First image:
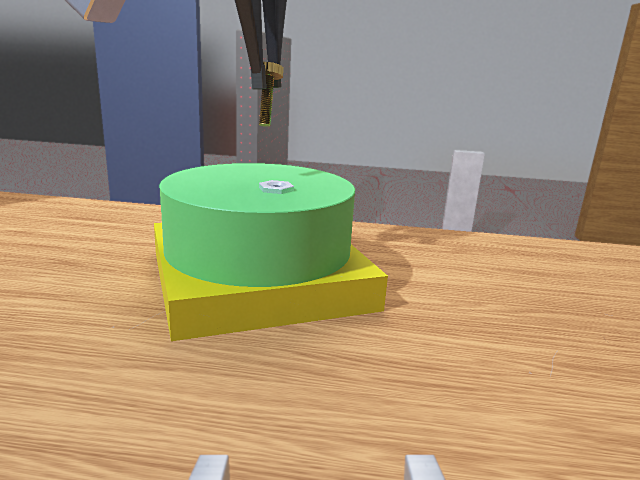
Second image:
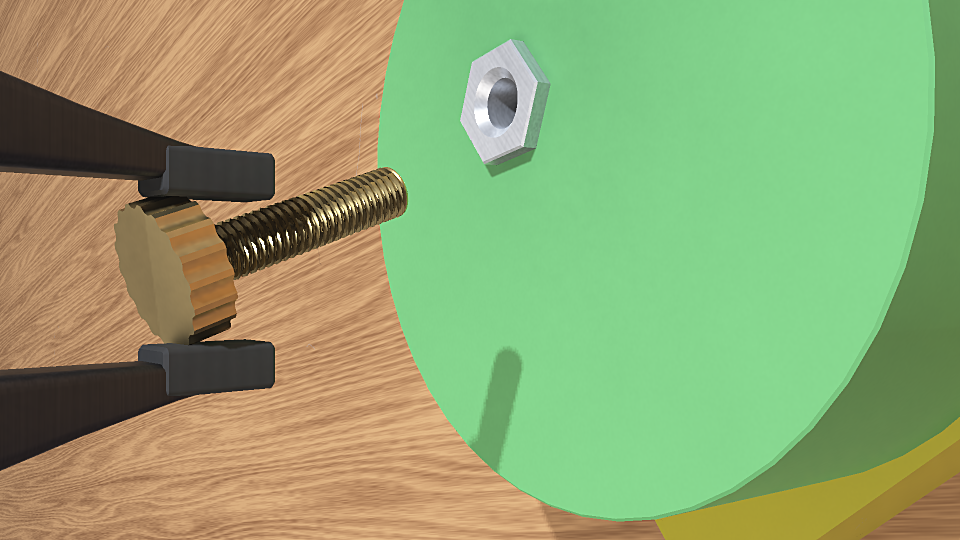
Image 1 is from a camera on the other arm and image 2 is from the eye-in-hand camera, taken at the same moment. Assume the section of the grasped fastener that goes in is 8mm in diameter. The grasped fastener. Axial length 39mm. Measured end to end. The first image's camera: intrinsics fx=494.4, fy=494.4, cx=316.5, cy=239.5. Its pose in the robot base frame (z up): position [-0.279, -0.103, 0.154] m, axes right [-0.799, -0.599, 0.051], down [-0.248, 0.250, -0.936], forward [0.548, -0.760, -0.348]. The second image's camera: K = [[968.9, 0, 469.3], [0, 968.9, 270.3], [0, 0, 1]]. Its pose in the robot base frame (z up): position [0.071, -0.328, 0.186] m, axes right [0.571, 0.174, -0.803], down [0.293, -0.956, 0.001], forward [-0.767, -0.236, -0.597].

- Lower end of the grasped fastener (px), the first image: (264, 125)
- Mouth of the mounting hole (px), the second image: (495, 102)
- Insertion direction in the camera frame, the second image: [0.80, 0.00, 0.60]
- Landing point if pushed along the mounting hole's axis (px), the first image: (264, 175)
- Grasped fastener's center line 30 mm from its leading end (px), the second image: (217, 254)
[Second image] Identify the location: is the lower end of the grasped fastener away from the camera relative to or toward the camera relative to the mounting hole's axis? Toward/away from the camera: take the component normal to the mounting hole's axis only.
Toward
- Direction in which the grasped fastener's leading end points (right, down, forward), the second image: [0.71, -0.33, 0.63]
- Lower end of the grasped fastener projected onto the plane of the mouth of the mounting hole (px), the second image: (561, 200)
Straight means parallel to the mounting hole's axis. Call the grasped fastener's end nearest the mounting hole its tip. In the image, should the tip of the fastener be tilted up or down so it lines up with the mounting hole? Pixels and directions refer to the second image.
down
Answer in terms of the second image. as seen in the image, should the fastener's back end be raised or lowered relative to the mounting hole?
it should be raised.
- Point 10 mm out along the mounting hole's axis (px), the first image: (276, 169)
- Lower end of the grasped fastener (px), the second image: (392, 191)
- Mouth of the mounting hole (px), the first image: (276, 184)
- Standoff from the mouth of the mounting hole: 33.9 mm
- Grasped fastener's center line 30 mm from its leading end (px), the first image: (268, 80)
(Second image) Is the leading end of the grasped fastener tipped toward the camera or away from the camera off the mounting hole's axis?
Away
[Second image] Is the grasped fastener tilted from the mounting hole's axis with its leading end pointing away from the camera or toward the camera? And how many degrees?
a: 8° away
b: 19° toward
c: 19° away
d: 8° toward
a
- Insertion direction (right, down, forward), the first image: [-0.05, 0.94, 0.35]
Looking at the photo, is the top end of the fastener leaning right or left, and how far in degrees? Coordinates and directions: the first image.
Right, 3°
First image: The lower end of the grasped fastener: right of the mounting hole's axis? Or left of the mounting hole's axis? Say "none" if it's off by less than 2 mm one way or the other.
Left
